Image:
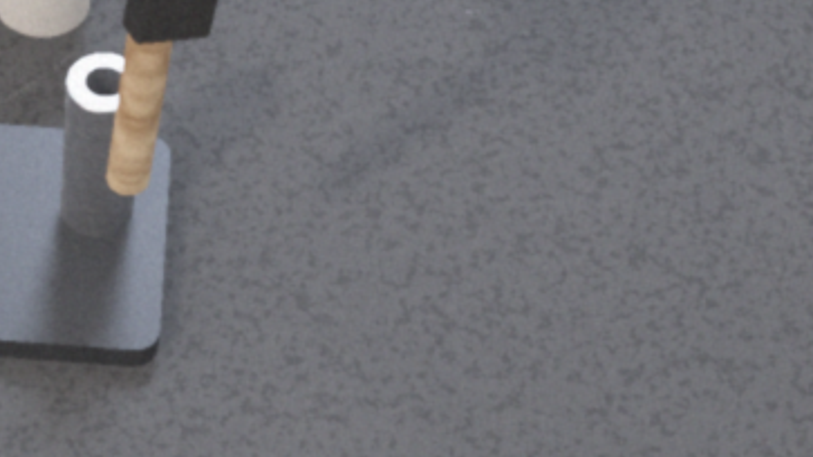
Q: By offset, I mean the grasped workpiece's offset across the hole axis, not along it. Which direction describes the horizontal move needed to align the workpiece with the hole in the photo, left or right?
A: Left
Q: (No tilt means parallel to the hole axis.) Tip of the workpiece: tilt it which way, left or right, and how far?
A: 2° to the right
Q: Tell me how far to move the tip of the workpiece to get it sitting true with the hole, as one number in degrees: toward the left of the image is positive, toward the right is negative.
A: -2°
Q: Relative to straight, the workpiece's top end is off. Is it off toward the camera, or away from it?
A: toward
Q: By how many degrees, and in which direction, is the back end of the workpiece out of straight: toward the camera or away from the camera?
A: 5°, toward the camera
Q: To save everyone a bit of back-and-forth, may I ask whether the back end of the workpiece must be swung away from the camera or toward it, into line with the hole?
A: Away
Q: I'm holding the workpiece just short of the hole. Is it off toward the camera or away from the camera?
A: It's off toward the camera.
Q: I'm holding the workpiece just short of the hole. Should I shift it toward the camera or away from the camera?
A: I should shift it away from the camera.
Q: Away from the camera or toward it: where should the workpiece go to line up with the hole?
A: Away from it
